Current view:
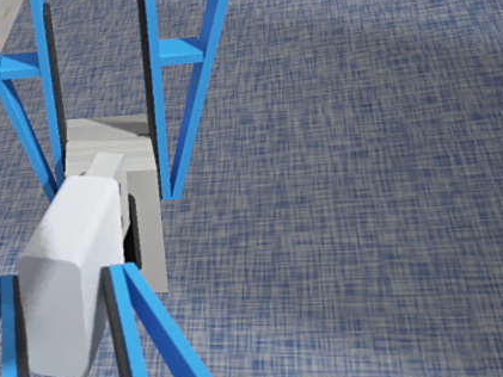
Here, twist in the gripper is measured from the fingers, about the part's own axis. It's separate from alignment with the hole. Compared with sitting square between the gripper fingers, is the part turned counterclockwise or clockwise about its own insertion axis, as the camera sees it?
Clockwise

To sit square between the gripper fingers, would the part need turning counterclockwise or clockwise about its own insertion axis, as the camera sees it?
Counterclockwise

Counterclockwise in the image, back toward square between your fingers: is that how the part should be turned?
Yes

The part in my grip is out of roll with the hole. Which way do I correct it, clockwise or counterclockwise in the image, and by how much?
Counterclockwise, by 2°.

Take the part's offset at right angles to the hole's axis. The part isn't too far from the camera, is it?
No, it isn't.

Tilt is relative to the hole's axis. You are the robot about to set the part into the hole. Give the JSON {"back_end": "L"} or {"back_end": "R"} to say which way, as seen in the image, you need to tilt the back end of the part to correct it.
{"back_end": "R"}
